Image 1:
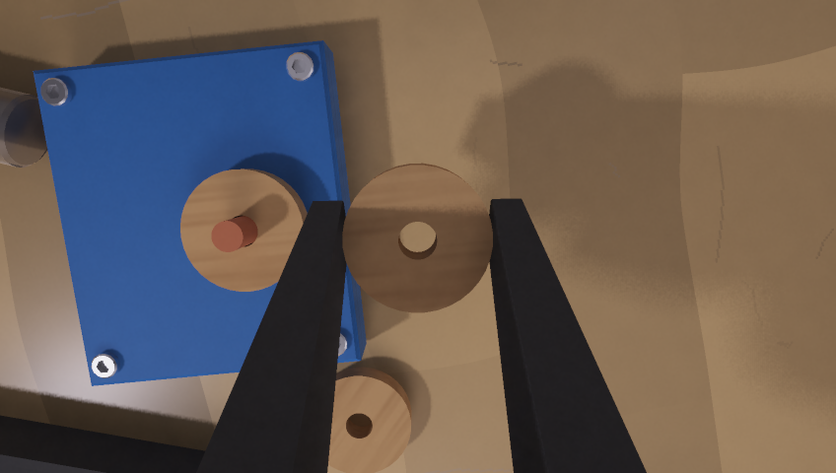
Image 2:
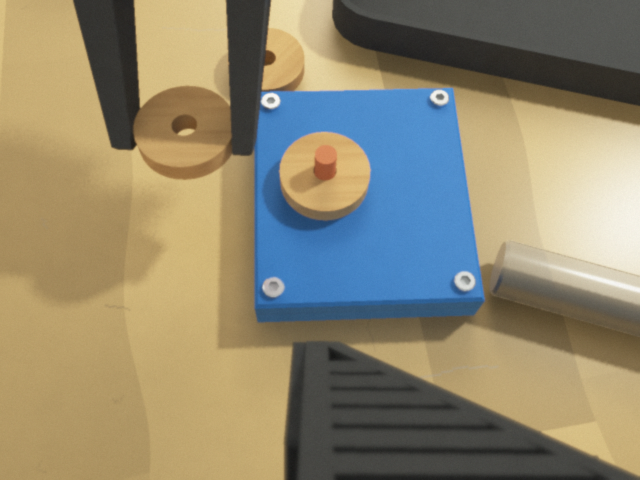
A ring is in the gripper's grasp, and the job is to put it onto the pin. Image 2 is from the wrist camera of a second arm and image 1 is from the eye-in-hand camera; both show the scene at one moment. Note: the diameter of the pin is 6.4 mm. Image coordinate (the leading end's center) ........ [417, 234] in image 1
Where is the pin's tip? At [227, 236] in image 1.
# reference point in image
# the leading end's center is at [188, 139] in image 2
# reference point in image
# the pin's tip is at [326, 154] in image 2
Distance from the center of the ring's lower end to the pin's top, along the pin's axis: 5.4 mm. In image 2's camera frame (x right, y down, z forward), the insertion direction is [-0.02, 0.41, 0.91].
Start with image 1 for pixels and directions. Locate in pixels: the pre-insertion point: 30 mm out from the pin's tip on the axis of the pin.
[153, 262]
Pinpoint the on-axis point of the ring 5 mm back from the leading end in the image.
[417, 239]
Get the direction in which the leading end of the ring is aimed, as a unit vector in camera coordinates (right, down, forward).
[0.00, -0.19, 0.98]
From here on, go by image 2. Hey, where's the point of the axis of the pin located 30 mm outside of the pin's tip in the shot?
[329, 89]
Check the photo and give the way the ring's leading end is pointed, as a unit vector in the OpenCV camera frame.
[-0.02, 0.46, 0.89]
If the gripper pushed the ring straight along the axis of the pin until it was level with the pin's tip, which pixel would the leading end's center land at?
[191, 149]
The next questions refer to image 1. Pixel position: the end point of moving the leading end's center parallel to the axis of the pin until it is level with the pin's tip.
[417, 230]
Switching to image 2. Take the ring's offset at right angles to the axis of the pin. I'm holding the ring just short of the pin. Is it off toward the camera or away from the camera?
It's off away from the camera.
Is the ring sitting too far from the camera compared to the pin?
Yes
